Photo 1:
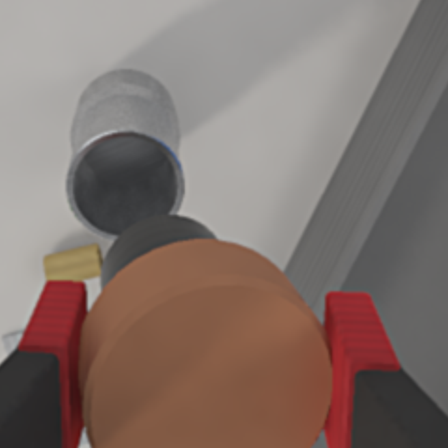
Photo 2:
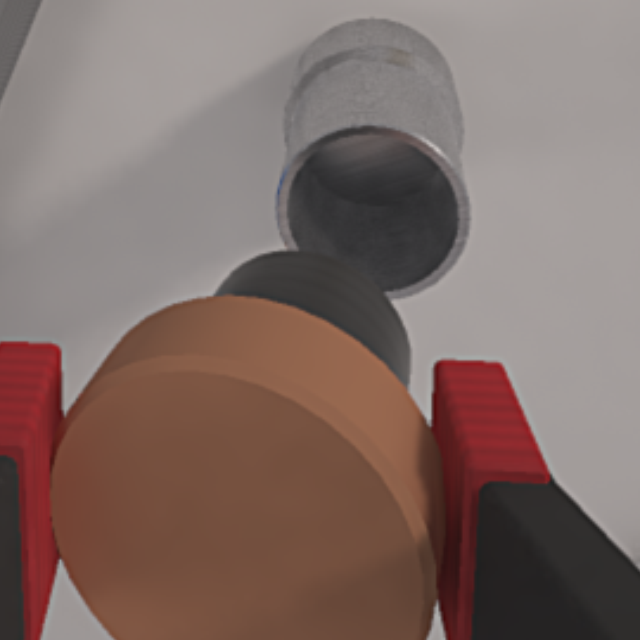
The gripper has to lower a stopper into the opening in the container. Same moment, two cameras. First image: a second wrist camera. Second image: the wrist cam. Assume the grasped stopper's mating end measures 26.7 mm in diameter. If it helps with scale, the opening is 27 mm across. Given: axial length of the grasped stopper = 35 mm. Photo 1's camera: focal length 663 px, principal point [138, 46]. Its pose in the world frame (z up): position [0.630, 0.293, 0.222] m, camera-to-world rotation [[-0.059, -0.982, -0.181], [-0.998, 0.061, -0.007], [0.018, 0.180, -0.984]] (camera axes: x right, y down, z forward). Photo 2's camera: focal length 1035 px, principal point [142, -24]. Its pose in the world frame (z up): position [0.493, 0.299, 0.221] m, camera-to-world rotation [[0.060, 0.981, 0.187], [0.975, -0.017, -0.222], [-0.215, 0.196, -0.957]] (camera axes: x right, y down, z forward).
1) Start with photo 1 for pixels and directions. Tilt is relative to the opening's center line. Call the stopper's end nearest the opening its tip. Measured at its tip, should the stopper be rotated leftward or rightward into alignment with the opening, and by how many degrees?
Rightward, 9°

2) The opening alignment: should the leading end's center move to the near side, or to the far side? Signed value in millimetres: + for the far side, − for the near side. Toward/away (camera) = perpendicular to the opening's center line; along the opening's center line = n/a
-1.2
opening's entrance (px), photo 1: [125, 187]
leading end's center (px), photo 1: [164, 275]
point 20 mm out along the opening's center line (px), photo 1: [125, 221]
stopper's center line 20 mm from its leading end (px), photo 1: [189, 336]
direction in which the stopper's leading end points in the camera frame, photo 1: [-0.17, -0.16, 0.97]
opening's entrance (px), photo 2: [371, 214]
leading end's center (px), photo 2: [306, 345]
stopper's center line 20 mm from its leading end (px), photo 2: [266, 445]
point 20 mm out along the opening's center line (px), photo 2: [371, 273]
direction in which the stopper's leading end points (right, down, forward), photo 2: [0.36, -0.20, 0.91]
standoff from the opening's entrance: 42.1 mm
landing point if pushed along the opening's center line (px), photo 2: [322, 205]
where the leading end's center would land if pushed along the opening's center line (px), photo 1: [155, 190]

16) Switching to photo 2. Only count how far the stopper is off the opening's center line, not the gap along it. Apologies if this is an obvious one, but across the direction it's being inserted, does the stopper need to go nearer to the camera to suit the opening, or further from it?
further

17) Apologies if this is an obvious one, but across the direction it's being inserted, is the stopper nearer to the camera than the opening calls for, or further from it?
nearer
